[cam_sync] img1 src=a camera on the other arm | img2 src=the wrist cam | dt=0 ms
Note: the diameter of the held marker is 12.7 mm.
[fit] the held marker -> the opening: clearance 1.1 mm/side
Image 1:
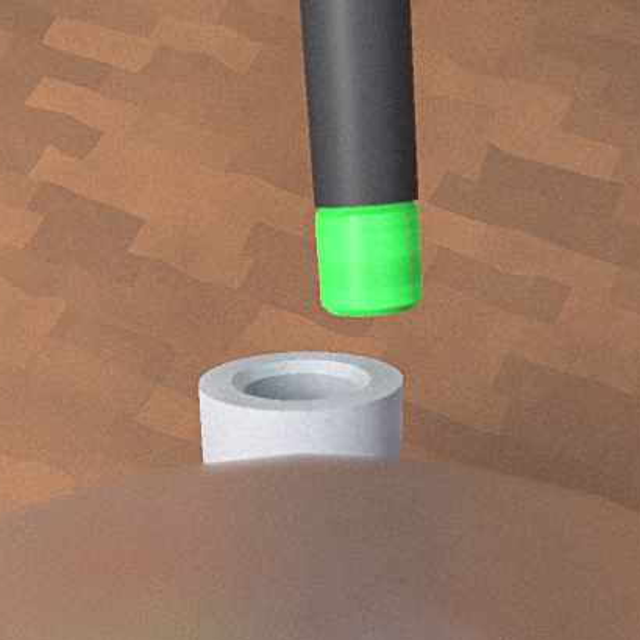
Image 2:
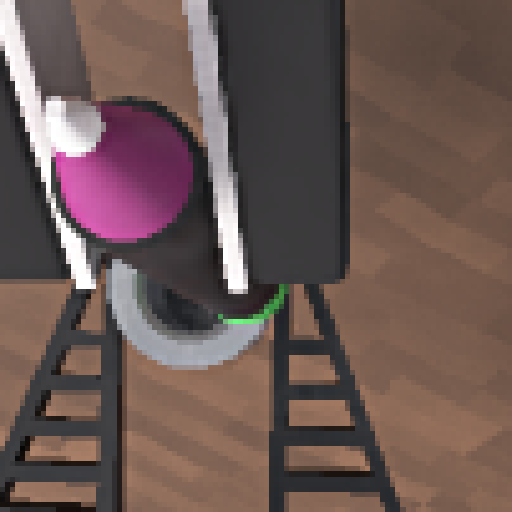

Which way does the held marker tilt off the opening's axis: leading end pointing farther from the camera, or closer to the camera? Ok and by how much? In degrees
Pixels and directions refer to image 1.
Closer, 2.9°
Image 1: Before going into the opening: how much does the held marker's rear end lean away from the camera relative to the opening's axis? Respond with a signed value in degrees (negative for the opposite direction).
2.9
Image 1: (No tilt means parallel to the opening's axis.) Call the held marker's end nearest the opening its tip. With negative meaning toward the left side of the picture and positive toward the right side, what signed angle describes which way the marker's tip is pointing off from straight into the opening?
+3.2°
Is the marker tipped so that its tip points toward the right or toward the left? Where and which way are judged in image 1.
Its tip points toward the right.
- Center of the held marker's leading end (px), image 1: (372, 308)
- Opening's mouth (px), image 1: (300, 378)
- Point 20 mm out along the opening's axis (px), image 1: (296, 220)
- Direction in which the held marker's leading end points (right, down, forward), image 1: [0.08, 0.95, 0.31]
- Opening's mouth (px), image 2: (189, 286)
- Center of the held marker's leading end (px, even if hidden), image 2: (245, 283)
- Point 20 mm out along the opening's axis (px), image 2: (178, 282)
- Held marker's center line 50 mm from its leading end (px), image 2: (205, 247)
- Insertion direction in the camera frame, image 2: [-0.05, 0.09, 0.99]
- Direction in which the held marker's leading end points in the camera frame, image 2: [0.00, 0.15, 0.99]
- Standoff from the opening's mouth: 8.9 mm
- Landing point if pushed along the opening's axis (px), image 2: (247, 285)
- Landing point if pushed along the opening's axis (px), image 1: (372, 376)
